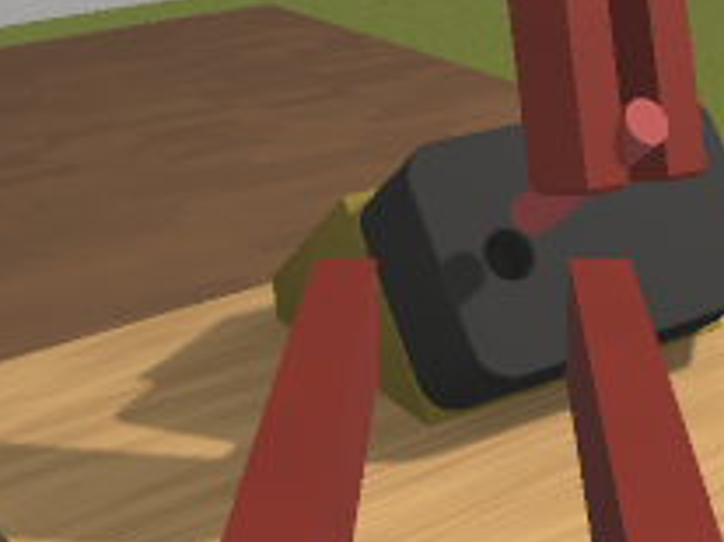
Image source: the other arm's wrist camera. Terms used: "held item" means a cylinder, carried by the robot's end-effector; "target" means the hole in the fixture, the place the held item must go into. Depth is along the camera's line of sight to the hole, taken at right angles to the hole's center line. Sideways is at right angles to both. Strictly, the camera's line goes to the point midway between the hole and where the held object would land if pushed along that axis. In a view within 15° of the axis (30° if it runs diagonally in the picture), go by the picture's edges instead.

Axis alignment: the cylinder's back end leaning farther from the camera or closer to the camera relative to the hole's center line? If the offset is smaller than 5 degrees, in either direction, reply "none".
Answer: none
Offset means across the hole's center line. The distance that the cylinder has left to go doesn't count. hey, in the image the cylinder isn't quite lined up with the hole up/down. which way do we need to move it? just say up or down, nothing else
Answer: down
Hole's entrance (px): (509, 254)
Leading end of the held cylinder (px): (530, 214)
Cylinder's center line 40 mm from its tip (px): (645, 122)
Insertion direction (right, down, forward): [-0.41, 0.35, 0.84]
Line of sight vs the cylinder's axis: 35 degrees
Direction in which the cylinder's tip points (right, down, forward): [-0.41, 0.35, 0.84]
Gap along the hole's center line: 11.4 mm
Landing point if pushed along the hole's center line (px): (503, 236)
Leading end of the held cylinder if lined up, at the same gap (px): (537, 233)
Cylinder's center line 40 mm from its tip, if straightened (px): (645, 122)
